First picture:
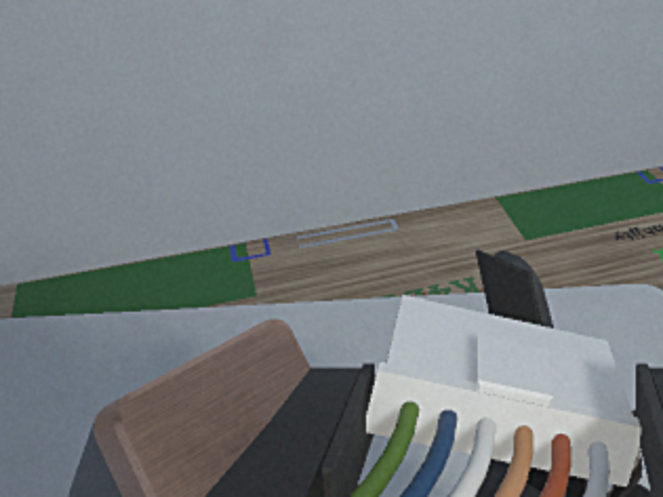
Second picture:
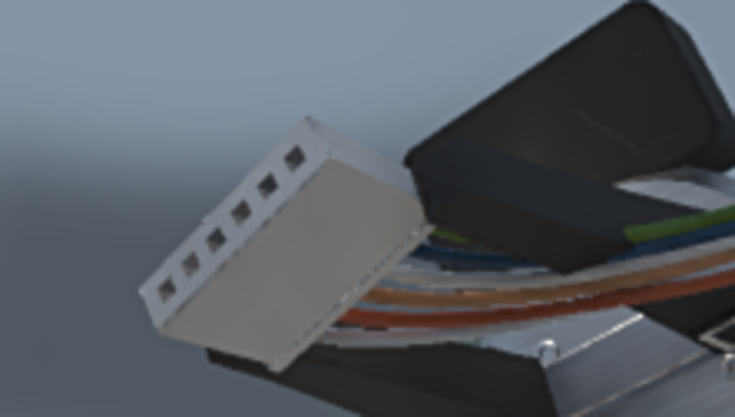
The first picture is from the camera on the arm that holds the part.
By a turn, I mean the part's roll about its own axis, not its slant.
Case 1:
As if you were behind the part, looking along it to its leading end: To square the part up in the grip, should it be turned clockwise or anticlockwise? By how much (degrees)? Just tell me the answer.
14.7 deg anticlockwise
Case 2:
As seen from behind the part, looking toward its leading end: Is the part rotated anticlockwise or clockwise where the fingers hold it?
clockwise
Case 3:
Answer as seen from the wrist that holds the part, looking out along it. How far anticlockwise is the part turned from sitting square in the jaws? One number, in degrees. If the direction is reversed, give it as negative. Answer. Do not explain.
-14.7
